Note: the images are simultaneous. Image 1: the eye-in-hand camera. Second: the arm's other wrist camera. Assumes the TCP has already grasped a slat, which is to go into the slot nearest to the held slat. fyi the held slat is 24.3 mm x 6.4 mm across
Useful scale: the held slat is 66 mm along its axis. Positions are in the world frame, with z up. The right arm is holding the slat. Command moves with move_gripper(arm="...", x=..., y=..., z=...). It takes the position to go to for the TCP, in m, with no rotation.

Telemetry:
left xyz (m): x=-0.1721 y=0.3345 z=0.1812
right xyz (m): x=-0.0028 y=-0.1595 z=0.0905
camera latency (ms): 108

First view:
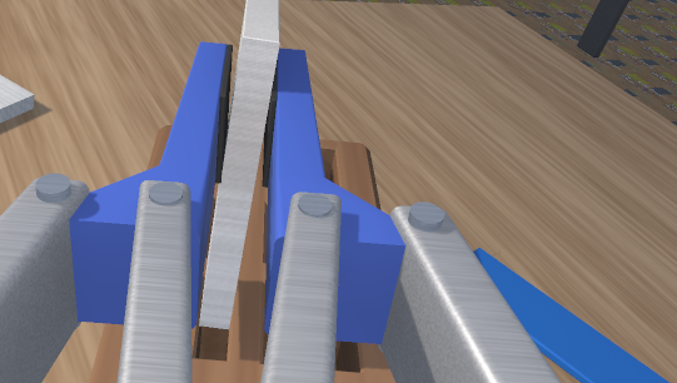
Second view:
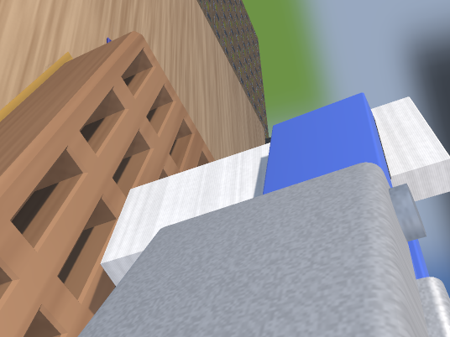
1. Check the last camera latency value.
108 ms

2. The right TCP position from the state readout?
x=-0.0028 y=-0.1595 z=0.0905
